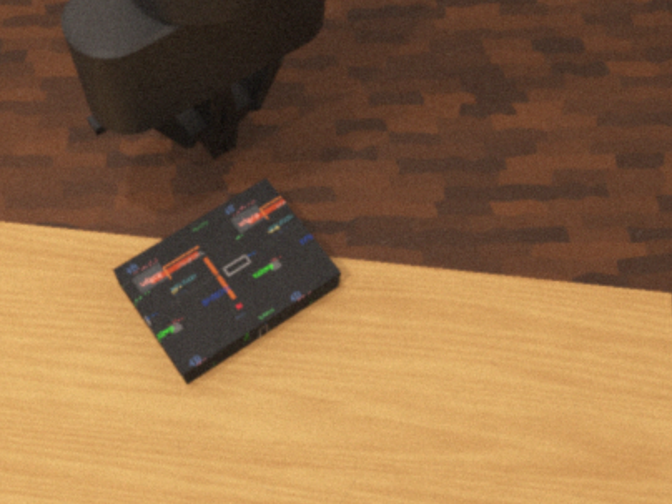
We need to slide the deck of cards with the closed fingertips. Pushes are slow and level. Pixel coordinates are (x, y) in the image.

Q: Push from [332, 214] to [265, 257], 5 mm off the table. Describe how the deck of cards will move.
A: It slides along with almost no turn.
